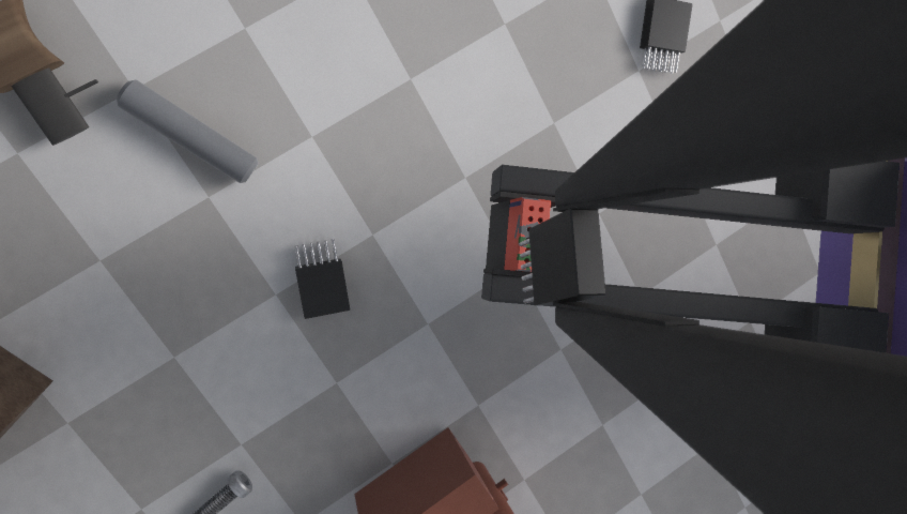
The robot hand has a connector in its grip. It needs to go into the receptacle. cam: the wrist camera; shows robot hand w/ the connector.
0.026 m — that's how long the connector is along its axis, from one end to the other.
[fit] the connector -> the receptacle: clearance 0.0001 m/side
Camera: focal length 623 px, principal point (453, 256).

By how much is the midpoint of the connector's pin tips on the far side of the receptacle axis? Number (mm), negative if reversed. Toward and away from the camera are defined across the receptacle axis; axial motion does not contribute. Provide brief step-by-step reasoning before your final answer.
Leading end at (528, 272), receptacle at (534, 235)
Gap along the axis ≈ 11.0 mm
Pushed straight in, it lands at (511, 271)
Its miss has a component of 23.5 px toward the camera
Scale that way ≈ 3.89 px/mm
Offset = 23.5 / 3.89 = 6.0 mm
=> -6.0
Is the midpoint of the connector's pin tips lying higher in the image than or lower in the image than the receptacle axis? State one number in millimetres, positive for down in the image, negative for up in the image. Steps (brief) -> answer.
Leading end at (528, 272), receptacle at (534, 235)
Gap along the axis ≈ 11.0 mm
Pushed straight in, it lands at (511, 271)
Its miss has a component of 35.9 px down in the image
Scale that way ≈ 4.16 px/mm
Offset = 35.9 / 4.16 = 8.6 mm
=> 8.6
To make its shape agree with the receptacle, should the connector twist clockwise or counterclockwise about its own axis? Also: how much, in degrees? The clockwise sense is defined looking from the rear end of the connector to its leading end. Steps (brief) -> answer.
Across its leading end, its midline runs from (526, 244) to (530, 301)
Matched to the receptacle, that would run from (528, 244) to (528, 301)
So it's rolled about 5° counterclockwise
=> clockwise, 5°
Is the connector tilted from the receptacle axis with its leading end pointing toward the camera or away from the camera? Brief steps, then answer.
Leading end at (528, 272)
20 mm back along its center line: (573, 256)
If it were straight, that would be at (567, 275)
The difference has a component of 6.4 px away from the camera
At about 4.77 px/mm, that's 6.4 / 4.77 = 1.3 mm
Its rear end leans asin(1.3 / 20) = 4° that way, so its leading end points toward the camera
=> toward
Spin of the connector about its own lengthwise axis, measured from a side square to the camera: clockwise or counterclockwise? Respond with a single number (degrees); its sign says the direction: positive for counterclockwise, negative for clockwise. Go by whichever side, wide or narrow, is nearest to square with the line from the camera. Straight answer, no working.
-17
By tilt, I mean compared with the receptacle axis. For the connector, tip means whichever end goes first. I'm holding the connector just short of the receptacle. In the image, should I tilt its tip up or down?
Up
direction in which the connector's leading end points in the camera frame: [-0.32, 0.17, 0.93]
